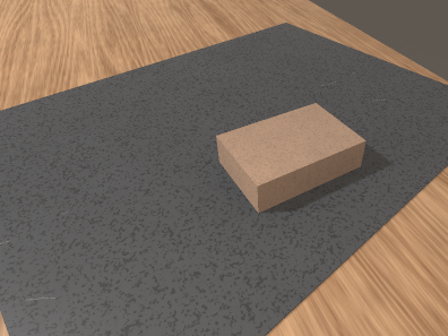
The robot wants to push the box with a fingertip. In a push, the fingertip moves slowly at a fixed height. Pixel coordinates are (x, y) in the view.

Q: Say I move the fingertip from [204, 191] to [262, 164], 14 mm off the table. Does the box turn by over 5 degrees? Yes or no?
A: No
